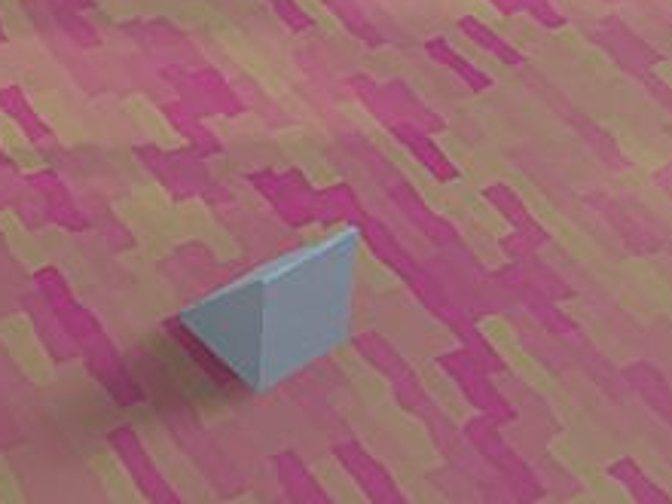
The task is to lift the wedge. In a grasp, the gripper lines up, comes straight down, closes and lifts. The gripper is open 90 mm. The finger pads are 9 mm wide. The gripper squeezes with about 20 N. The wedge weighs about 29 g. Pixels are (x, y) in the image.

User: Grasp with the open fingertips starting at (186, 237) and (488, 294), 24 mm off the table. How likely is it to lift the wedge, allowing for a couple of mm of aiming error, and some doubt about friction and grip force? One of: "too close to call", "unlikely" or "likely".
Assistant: unlikely
